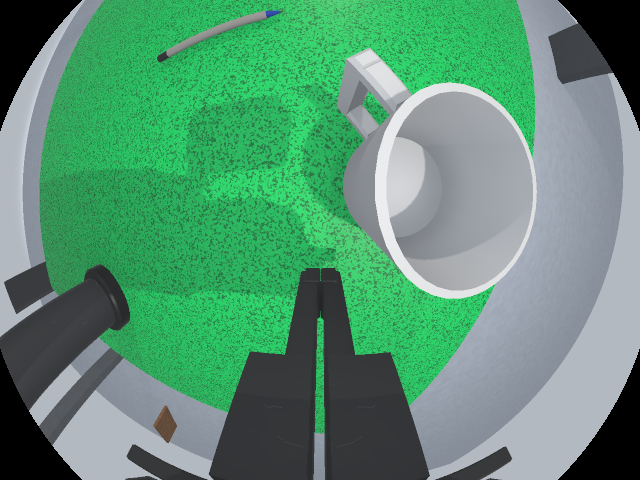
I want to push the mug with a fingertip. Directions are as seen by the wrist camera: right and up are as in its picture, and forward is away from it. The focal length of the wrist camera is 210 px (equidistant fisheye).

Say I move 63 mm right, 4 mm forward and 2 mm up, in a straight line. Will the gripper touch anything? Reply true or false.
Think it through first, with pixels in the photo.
Path of the gripper's tip: (320, 285) to (412, 278)
Height above the table: 31 mm to 26 mm
Nothing is in the way.
Answer: false
